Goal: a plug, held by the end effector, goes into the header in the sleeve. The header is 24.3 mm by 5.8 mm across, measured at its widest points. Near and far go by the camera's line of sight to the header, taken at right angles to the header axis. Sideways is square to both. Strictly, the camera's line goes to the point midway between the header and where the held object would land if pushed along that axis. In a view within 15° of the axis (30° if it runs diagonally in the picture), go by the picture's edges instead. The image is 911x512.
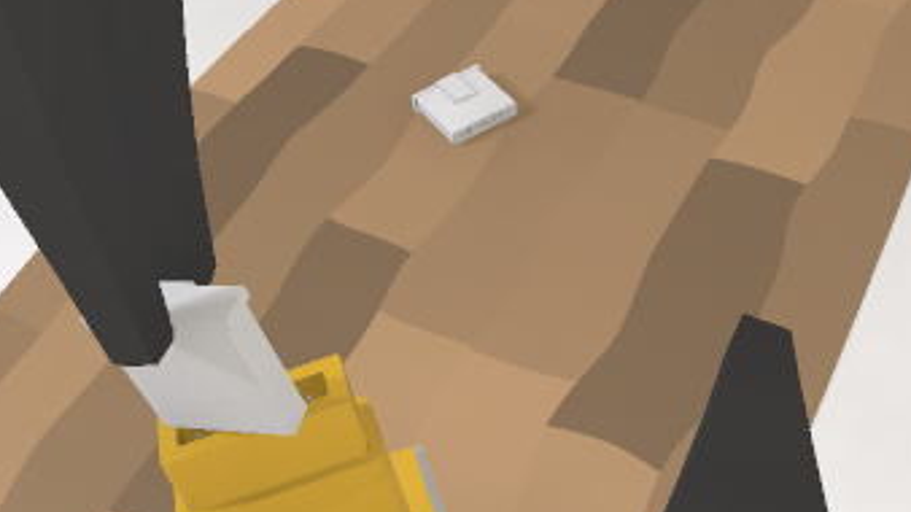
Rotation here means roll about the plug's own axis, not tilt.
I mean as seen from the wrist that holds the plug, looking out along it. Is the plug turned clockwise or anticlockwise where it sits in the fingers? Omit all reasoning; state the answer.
clockwise
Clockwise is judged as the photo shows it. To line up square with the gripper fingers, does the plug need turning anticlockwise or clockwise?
anticlockwise
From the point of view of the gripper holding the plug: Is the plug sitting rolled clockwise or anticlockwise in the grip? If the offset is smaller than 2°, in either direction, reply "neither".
clockwise
